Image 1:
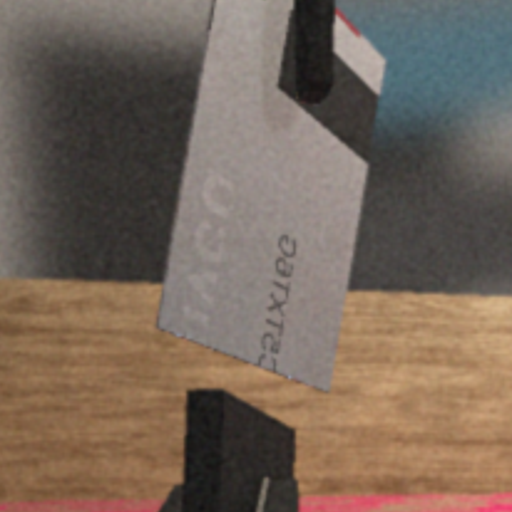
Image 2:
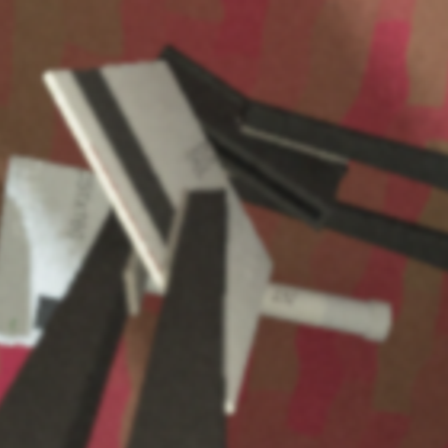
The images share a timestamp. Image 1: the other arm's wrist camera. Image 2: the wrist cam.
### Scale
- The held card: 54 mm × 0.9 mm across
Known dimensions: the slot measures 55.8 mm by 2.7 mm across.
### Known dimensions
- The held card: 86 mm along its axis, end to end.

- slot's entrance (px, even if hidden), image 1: (251, 412)
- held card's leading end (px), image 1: (253, 365)
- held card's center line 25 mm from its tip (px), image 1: (272, 254)
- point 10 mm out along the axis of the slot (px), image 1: (253, 367)
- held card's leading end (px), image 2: (217, 164)
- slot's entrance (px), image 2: (226, 154)
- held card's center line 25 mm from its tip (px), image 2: (202, 180)
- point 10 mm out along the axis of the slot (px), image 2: (218, 164)
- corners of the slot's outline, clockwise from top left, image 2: (134, 86), (322, 213), (316, 221), (129, 95)
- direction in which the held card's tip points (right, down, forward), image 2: [0.10, -0.16, 0.98]
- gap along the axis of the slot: 10.5 mm
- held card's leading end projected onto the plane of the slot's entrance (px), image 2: (225, 153)
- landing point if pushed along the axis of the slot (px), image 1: (252, 412)
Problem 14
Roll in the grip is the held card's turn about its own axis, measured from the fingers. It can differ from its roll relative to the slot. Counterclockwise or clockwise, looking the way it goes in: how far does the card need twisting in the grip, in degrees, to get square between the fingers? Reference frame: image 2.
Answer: clockwise, 24.0 degrees
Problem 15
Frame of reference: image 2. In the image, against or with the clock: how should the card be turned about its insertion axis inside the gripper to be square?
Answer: with the clock
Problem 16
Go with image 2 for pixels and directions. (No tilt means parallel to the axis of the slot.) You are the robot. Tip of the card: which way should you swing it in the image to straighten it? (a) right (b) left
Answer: a
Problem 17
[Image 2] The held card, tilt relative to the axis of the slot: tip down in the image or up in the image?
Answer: down
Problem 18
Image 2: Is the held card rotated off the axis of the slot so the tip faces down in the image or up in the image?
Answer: down
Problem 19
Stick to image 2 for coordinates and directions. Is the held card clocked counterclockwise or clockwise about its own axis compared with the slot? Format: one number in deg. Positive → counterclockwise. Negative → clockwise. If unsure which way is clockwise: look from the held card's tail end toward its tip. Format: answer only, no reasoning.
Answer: -28.3
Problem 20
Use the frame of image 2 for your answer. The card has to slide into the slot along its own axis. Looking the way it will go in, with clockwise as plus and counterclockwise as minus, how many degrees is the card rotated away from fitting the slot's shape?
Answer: +28.3°
